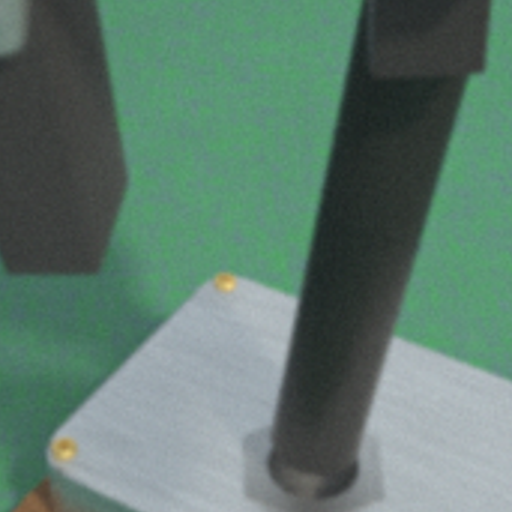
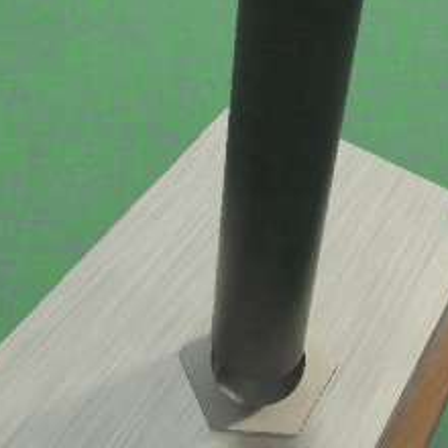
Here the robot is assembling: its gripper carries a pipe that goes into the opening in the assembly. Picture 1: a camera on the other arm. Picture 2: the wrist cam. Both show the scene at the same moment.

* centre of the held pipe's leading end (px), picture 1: (315, 439)
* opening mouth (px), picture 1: (313, 464)
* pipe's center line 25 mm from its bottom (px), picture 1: (334, 361)
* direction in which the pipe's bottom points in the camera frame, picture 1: [-0.15, 0.70, 0.70]
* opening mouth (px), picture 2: (257, 357)
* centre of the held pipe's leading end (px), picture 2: (257, 338)
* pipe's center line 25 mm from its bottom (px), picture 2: (267, 257)
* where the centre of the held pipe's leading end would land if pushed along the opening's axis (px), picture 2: (257, 357)
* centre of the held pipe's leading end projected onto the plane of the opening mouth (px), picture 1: (313, 463)
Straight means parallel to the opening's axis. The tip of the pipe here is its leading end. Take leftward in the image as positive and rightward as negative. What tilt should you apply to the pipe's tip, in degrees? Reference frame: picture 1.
-6.0°
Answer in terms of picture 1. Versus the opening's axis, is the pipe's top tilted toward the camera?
yes
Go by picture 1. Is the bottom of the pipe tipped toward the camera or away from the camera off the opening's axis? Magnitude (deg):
away, 3.5 degrees
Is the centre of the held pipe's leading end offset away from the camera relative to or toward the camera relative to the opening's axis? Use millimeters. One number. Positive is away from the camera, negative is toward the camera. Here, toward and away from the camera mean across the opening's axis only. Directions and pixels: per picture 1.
0
